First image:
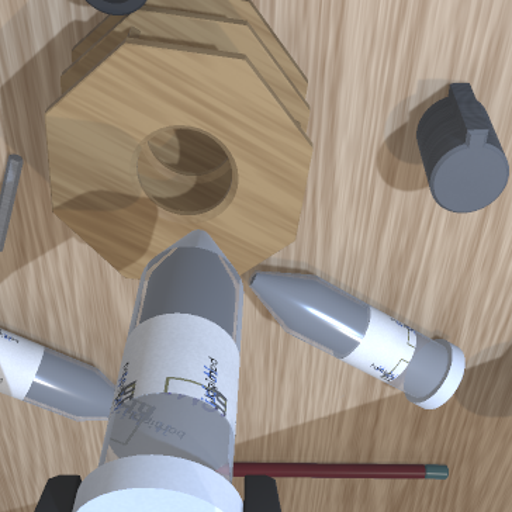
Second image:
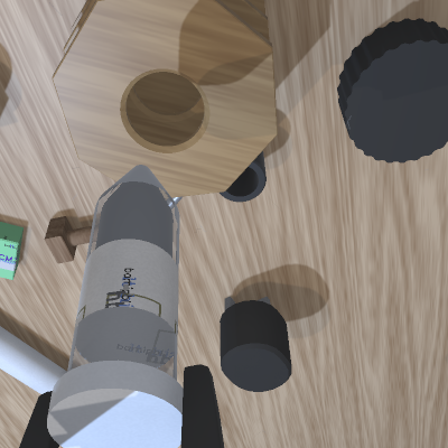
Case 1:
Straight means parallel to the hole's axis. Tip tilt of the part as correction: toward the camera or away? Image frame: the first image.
As correction, the tip should be tilted 2° toward the camera.
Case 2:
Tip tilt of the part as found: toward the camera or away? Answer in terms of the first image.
As found, the tip is tilted 2° away from the camera.
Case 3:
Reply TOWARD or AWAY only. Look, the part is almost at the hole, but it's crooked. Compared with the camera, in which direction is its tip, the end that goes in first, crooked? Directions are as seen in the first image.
AWAY
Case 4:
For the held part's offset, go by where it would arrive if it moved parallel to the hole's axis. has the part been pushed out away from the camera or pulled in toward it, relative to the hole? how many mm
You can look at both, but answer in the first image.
pulled in toward the camera, 2.5 mm
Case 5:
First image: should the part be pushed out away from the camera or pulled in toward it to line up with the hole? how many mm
pushed out away from the camera, 2.5 mm
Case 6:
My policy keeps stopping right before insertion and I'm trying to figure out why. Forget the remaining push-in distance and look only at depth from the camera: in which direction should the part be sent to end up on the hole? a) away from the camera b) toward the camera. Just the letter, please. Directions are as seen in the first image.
a
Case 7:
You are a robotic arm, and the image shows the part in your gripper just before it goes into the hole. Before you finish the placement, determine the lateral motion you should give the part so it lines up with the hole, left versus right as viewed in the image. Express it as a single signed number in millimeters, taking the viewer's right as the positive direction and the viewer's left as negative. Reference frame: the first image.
-6.7 mm
